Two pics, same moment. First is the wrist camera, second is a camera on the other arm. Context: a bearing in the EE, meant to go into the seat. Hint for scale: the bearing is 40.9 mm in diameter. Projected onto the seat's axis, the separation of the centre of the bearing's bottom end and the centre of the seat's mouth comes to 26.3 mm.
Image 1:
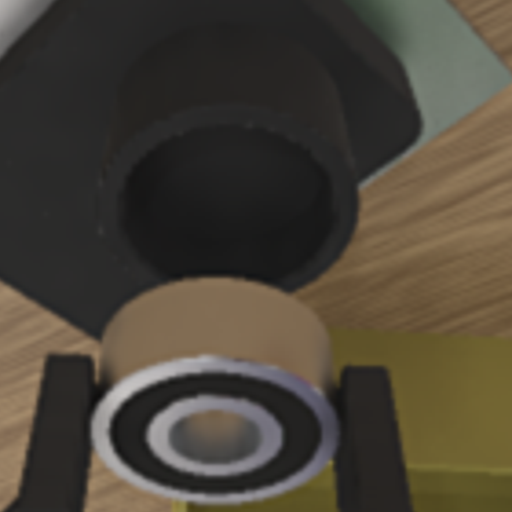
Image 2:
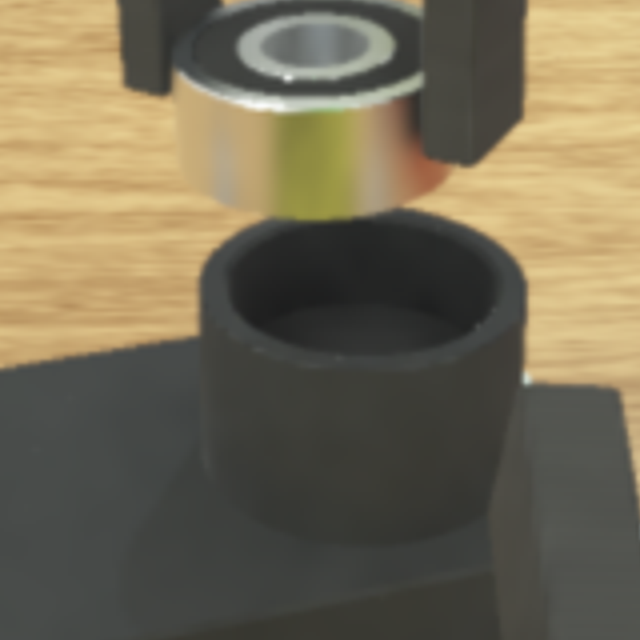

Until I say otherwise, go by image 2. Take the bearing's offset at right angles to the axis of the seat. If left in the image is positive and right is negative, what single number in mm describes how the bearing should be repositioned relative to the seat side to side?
-7 mm
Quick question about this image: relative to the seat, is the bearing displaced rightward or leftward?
It's displaced leftward.
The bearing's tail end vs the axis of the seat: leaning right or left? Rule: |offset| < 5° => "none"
none
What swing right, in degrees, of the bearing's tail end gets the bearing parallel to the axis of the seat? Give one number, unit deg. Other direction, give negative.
1.4
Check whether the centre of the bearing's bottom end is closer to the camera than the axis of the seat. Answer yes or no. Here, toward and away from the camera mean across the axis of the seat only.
yes
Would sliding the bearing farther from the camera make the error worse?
No
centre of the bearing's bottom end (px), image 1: [216, 358]
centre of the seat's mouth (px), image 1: [228, 216]
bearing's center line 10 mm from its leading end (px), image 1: [215, 405]
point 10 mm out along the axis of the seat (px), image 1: [229, 252]
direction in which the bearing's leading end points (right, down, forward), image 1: [0.01, -0.67, 0.75]
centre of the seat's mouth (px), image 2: [362, 279]
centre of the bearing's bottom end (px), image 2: [318, 149]
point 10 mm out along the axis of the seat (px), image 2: [363, 222]
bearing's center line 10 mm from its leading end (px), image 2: [316, 87]
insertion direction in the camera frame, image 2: [0.01, 0.92, 0.40]
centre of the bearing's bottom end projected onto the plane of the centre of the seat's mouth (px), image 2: [317, 308]
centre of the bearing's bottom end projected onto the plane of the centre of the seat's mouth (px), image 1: [215, 257]
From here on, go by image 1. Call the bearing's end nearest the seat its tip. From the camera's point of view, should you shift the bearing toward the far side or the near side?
The near side
